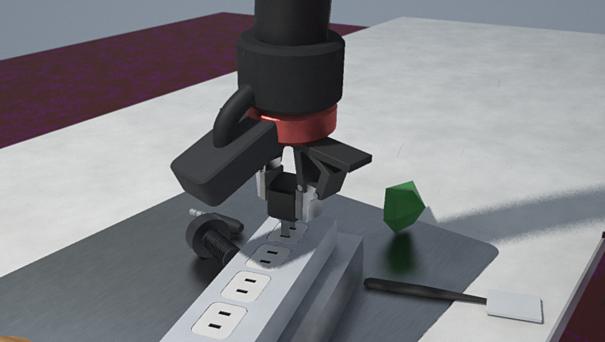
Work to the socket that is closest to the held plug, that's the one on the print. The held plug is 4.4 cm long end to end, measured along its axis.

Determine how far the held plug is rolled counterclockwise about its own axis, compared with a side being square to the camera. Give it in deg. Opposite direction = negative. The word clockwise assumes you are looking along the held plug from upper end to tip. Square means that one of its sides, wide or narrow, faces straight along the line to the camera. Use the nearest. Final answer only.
-22
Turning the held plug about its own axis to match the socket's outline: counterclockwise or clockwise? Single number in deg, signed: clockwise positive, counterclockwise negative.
0
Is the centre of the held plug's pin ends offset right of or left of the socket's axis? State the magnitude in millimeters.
0 mm
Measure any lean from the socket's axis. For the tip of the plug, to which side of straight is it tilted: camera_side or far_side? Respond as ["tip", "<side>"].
["tip", "far_side"]
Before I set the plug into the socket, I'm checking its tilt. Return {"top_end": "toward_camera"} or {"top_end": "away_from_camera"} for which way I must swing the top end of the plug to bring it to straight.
{"top_end": "away_from_camera"}
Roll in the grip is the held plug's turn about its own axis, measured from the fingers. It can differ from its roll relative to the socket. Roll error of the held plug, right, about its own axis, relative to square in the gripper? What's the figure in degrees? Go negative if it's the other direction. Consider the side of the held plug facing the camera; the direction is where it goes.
24
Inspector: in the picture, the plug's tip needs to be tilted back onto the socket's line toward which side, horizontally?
Right
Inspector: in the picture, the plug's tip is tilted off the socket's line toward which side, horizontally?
Left
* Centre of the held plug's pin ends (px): (288,231)
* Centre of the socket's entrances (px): (288,232)
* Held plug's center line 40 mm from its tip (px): (288,186)
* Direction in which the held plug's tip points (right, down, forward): [-0.02, 0.89, 0.46]
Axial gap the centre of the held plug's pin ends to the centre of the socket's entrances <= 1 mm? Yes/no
Yes
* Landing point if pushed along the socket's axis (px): (288,232)
